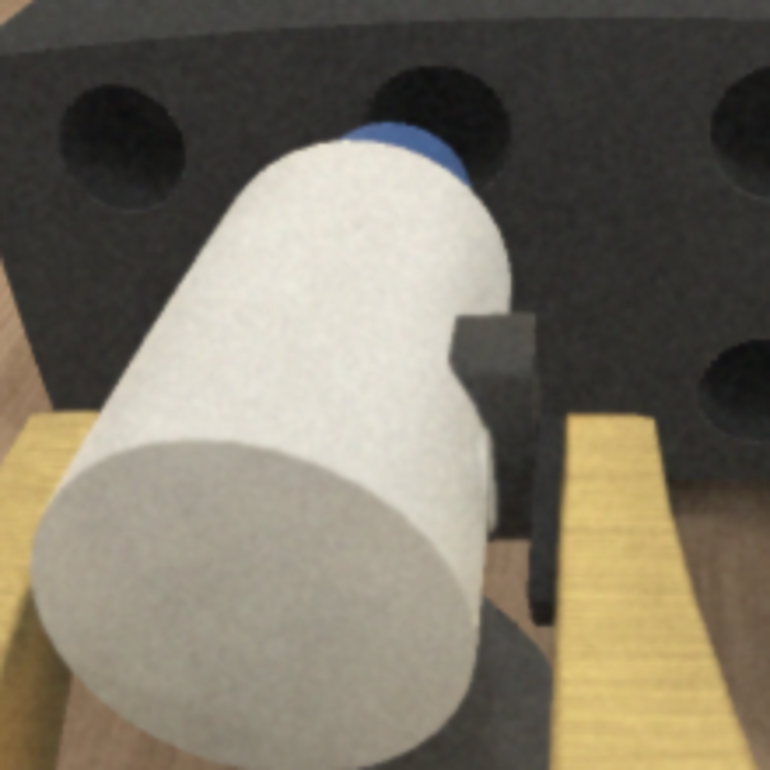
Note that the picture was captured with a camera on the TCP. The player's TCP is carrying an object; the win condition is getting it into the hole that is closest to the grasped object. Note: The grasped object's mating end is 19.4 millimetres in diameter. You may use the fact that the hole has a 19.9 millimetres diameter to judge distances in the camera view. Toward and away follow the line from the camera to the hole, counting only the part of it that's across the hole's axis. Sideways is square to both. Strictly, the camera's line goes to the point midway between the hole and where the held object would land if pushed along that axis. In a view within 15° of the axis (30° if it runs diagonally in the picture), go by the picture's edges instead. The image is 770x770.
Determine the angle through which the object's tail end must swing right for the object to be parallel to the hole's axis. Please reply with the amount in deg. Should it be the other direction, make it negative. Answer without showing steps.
0
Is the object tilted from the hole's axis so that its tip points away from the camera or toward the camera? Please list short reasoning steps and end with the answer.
Tip at [396, 188]
50 mm back along its center line: [313, 417]
If it were straight, that would be at [300, 462]
The difference has a component of 44.5 px toward the camera
At about 8.57 px/mm, that's 44.5 / 8.57 = 5.2 mm
Its tail end leans asin(5.2 / 50) = 6° that way, so its tip points away from the camera
Answer: Away
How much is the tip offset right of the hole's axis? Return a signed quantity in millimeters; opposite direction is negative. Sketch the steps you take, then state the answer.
Tip at [396, 188], hole at [436, 135]
Gap along the axis ≈ 14.9 mm
Pushed straight in, it lands at [415, 136]
Its miss has a component of 19.4 px left
Scale that way ≈ 7.45 px/mm
Offset = 19.4 / 7.45 = 2.6 mm
Answer: -2.6
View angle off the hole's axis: 27 degrees
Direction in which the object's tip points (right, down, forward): [-0.04, -0.53, 0.85]
